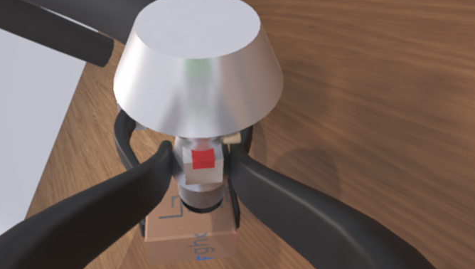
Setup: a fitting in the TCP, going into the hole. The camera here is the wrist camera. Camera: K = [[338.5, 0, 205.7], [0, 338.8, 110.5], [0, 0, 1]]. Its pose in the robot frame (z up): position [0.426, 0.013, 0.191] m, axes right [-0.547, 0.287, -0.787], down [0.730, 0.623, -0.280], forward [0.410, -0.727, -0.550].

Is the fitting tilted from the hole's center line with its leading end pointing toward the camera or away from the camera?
away
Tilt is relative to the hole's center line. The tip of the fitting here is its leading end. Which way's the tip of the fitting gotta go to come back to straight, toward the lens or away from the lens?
Toward
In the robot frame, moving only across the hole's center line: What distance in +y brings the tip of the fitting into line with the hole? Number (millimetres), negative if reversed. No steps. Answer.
-9
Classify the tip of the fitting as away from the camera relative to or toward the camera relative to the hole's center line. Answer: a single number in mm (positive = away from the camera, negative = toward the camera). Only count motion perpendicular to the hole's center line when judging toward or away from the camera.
-9
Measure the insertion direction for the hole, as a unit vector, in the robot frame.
[0.82, 0.00, -0.58]
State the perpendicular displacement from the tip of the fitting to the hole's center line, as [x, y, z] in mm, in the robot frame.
[-1.4, -9.0, -1.9]
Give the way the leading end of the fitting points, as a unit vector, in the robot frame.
[0.80, -0.08, -0.59]
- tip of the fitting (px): (201, 187)
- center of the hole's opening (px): (202, 194)
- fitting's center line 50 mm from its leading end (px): (199, 113)
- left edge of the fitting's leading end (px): (179, 188)
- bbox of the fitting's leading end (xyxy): [179, 169, 224, 208]
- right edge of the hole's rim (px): (223, 194)
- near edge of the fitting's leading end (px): (202, 208)
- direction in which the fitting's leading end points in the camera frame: [0.01, 0.70, 0.71]
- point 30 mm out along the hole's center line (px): (201, 156)
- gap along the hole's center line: 19 mm
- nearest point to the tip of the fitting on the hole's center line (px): (201, 172)
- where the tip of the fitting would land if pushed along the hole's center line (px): (202, 210)
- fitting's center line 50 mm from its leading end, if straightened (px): (199, 105)
